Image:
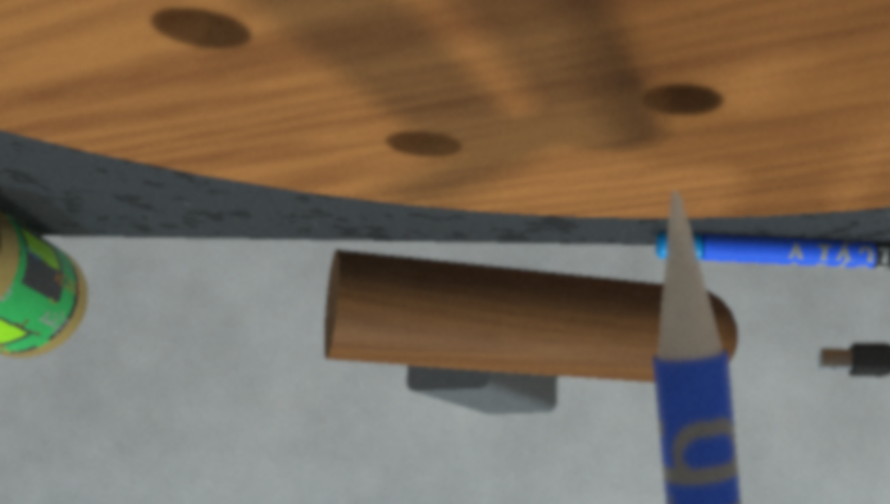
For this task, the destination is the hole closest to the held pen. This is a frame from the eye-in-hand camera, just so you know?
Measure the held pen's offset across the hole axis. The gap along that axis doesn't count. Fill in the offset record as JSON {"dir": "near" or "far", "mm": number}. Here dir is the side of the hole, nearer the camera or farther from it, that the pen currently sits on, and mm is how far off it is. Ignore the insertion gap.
{"dir": "near", "mm": 4.3}

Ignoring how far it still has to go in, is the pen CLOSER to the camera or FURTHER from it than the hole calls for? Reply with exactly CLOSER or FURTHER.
CLOSER

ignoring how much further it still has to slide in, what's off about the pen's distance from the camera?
it's too close

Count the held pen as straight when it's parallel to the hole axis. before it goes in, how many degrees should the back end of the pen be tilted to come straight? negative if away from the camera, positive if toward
+19.3°

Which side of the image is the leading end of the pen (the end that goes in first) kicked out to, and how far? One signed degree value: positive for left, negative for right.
5.7°

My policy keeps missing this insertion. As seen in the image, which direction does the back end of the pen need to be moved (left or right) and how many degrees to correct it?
Left, 5.7 degrees

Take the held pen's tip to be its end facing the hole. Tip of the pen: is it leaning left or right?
Left.
